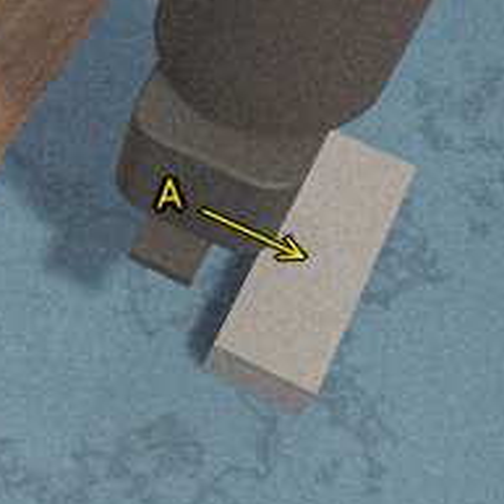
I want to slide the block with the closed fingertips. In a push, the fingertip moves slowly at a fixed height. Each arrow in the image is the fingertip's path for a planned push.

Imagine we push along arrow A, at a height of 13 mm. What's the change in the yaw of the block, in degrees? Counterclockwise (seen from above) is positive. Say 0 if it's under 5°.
0
